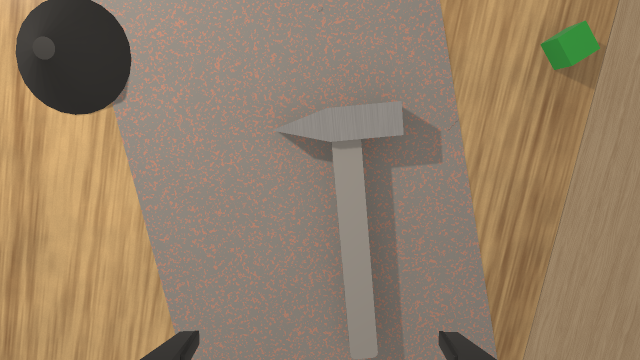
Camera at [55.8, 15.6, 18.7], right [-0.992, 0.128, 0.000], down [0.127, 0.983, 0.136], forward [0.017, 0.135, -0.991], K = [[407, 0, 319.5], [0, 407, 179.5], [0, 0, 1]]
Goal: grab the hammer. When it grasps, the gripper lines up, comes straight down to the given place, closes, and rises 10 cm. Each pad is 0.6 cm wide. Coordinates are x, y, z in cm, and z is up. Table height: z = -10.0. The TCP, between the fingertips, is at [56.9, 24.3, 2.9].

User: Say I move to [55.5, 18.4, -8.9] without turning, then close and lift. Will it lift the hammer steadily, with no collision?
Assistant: Yes

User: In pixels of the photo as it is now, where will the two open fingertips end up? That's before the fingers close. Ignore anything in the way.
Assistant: [255, 164] and [400, 164]

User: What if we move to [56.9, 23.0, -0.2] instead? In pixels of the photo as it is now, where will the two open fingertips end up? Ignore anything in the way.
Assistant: [213, 280] and [417, 280]

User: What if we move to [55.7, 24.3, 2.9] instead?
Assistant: [228, 333] and [467, 333]

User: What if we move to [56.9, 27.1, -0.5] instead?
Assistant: [228, 354] and [424, 355]

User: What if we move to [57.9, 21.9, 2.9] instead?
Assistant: [165, 284] and [408, 285]

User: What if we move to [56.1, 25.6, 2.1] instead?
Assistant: [228, 353] and [454, 353]

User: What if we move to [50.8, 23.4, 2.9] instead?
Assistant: [342, 298] and [584, 299]

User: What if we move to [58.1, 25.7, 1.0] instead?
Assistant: [191, 347] and [404, 348]
